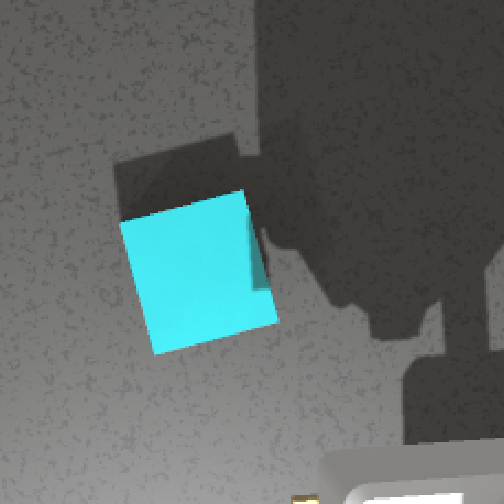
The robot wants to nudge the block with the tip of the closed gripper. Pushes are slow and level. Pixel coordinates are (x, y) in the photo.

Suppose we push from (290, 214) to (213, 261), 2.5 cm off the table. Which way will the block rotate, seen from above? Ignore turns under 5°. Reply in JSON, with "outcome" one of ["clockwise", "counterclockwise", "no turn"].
{"outcome": "no turn"}
